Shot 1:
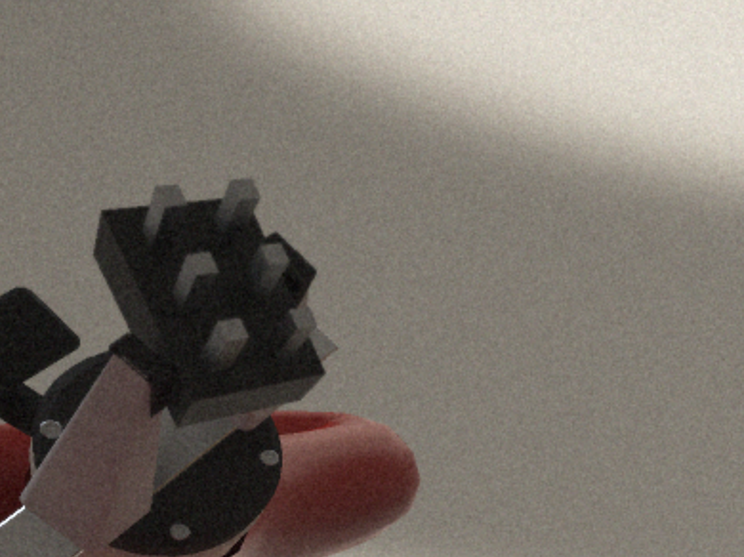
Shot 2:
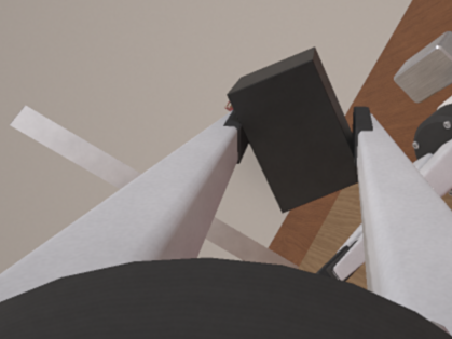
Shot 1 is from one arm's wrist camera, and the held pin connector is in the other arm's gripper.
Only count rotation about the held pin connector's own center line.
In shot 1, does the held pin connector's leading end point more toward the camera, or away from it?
toward

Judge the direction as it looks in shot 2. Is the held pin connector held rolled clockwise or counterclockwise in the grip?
counterclockwise
